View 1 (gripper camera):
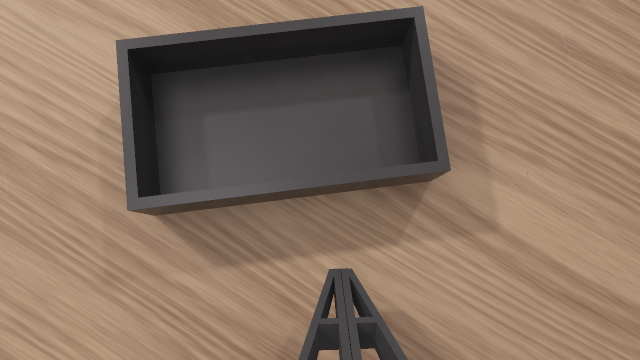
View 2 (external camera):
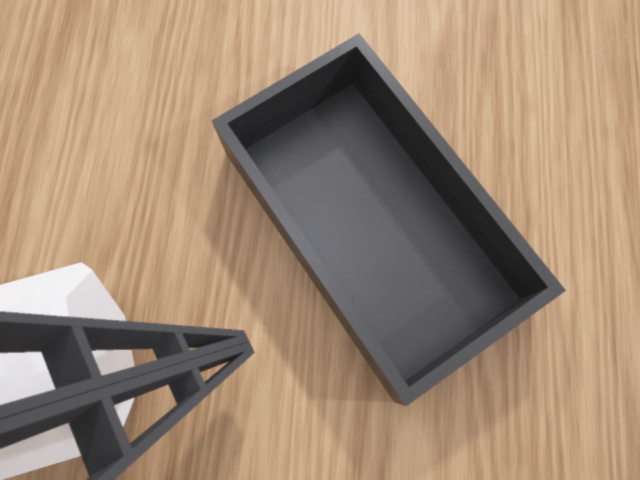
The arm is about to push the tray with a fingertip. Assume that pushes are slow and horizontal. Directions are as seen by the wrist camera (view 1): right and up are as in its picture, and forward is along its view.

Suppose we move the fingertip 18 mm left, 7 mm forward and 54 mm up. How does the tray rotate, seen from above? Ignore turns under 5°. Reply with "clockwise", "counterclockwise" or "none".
none

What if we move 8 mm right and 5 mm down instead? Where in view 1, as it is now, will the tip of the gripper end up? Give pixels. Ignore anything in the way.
(363, 291)
